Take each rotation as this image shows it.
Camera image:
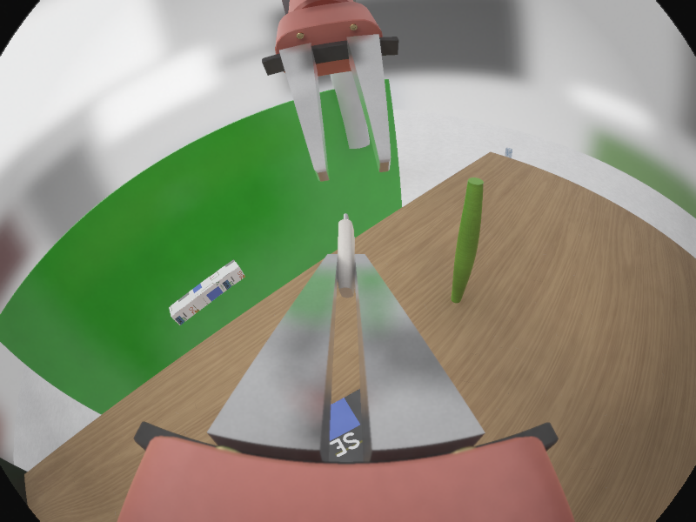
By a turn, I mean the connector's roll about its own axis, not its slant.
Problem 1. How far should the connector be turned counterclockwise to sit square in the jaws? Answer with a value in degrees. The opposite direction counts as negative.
-11.0

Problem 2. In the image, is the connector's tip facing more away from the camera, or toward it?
Away

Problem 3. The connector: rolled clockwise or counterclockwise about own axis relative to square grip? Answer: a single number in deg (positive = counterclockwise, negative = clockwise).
11.0
